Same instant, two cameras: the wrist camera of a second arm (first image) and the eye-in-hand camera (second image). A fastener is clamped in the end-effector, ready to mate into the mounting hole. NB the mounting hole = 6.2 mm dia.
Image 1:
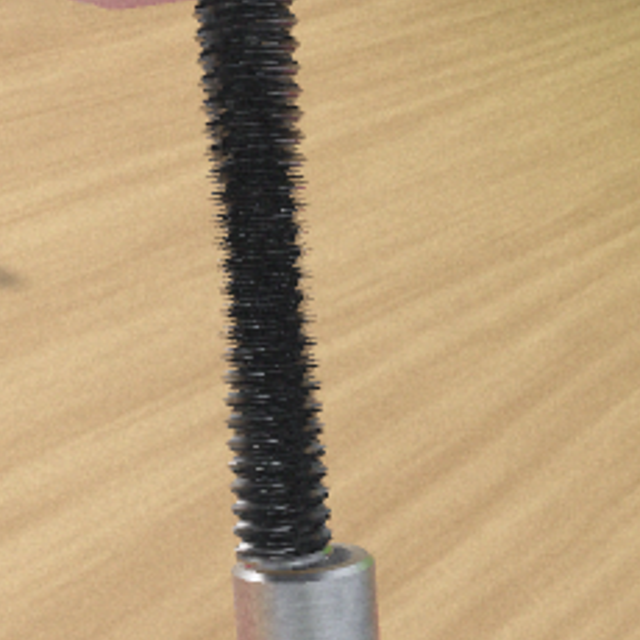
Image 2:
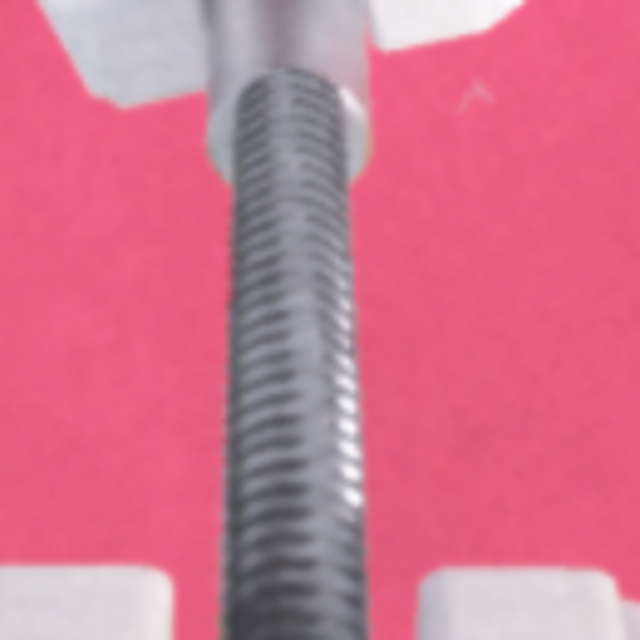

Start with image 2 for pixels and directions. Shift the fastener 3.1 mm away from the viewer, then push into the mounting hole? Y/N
Yes. It's already straight, so go ahead.
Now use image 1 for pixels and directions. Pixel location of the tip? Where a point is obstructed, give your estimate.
[284, 557]
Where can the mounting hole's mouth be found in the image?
[302, 557]
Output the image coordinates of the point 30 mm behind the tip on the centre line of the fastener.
[246, 33]
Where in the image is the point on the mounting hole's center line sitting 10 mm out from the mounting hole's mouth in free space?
[291, 395]
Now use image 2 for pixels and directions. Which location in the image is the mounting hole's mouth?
[289, 146]
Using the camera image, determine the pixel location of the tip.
[289, 107]
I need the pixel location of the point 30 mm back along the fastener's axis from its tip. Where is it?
[293, 558]
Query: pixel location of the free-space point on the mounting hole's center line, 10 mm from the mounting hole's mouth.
[290, 272]
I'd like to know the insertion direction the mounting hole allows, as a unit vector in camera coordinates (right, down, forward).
[0.01, -0.55, 0.84]
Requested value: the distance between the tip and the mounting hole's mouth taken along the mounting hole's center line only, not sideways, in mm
0.8 mm
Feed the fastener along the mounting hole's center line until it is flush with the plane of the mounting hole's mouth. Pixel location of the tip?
[289, 99]
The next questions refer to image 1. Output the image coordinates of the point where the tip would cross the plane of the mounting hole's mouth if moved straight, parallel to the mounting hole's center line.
[285, 570]
